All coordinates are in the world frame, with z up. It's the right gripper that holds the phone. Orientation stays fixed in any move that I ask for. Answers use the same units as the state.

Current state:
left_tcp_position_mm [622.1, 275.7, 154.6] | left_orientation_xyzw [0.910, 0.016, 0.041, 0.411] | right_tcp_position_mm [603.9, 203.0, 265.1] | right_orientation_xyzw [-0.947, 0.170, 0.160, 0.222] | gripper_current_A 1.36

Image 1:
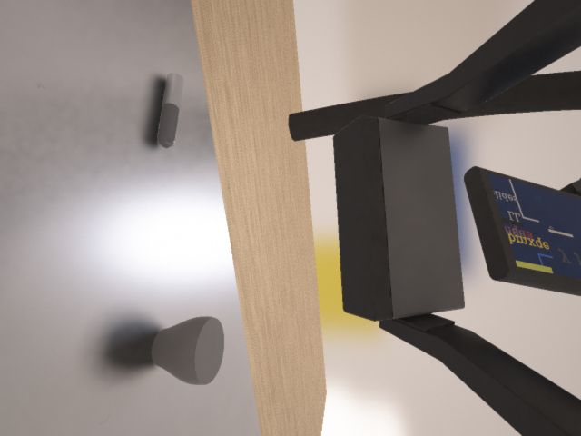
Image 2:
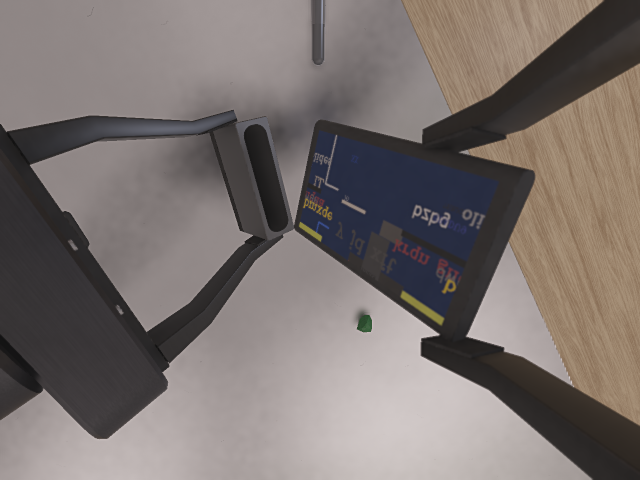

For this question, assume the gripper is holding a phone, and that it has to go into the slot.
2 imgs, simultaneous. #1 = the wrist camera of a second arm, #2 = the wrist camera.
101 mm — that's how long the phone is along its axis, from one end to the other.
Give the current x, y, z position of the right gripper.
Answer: [603.9, 203.0, 265.1]
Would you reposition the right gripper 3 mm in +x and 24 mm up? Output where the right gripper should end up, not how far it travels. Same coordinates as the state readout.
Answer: [606.9, 203.0, 289.1]
